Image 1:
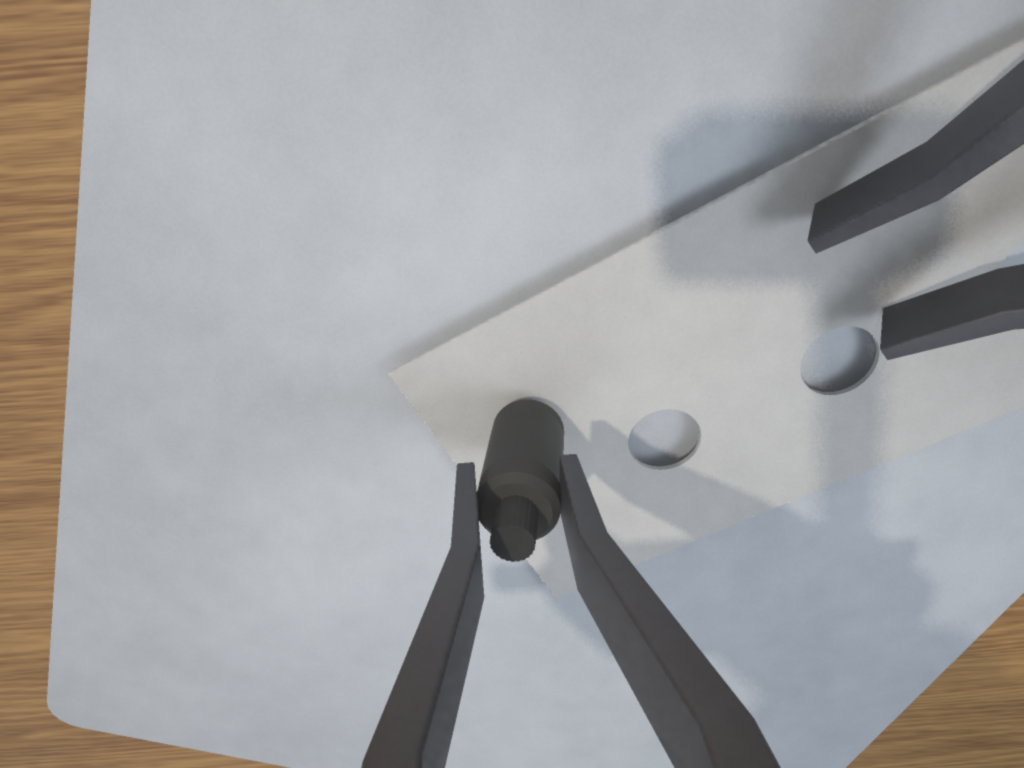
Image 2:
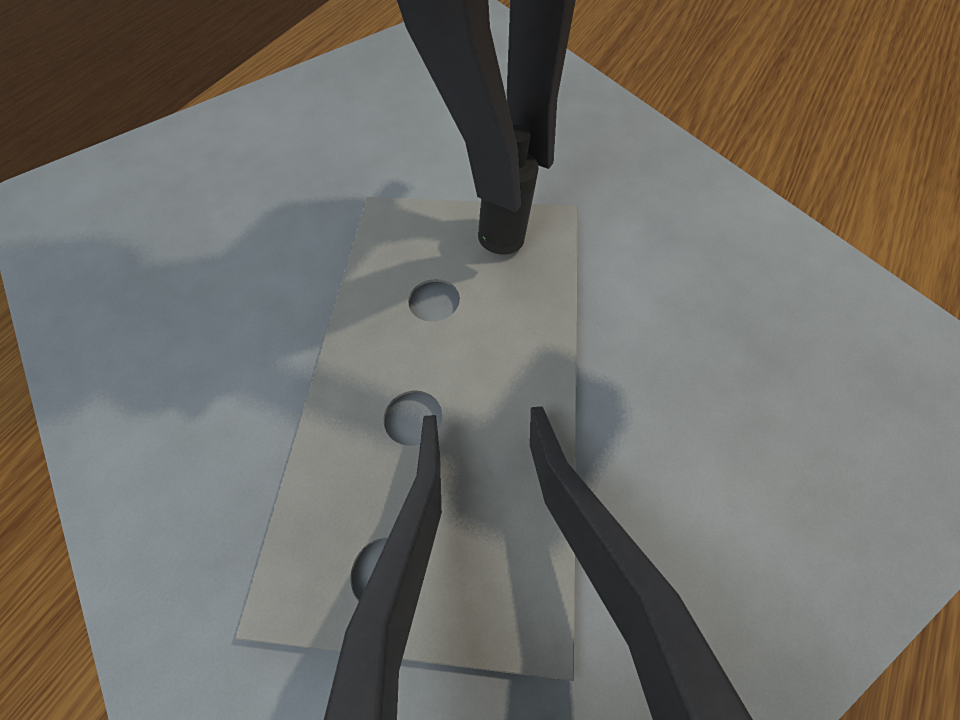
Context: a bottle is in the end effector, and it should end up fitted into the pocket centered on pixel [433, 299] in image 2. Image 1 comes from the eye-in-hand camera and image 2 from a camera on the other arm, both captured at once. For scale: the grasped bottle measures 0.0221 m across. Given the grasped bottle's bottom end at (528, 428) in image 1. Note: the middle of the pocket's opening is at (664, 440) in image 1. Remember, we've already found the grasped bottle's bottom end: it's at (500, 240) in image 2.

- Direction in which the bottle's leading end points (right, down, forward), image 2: [-0.07, 0.53, 0.84]
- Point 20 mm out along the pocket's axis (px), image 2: (428, 271)
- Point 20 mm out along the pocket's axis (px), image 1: (679, 478)
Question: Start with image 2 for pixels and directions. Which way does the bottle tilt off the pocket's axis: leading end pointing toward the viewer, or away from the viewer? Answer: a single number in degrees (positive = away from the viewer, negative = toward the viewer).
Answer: -2.7
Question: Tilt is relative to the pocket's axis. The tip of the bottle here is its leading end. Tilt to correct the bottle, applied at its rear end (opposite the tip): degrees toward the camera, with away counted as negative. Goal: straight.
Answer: 2.7°
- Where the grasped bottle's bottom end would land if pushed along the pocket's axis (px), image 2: (500, 244)
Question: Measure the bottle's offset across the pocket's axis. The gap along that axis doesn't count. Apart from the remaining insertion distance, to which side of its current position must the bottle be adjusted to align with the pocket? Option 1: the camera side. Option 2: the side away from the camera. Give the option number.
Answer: 1
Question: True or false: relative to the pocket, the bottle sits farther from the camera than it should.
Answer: True
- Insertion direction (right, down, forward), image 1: [-0.02, -0.49, 0.87]
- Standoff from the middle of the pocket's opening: 2.7 mm
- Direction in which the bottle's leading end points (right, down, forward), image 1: [0.09, -0.44, 0.89]
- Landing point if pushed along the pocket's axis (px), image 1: (528, 423)
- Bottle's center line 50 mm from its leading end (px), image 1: (514, 529)
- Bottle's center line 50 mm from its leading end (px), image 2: (514, 145)
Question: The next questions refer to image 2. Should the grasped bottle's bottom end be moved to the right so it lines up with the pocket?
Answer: No
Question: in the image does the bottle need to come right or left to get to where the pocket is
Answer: left
